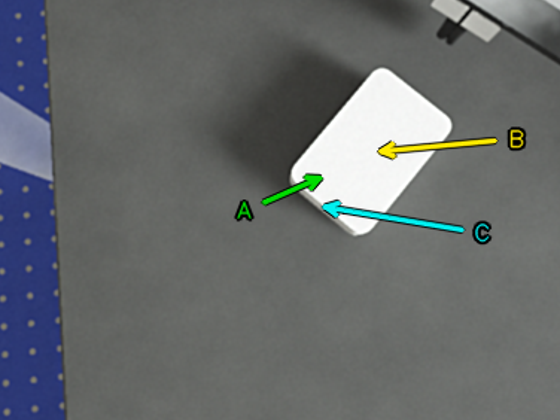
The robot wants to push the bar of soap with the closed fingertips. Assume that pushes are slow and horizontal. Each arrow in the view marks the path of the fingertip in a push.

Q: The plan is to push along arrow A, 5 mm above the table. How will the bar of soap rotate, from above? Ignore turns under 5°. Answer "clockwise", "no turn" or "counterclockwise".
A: no turn
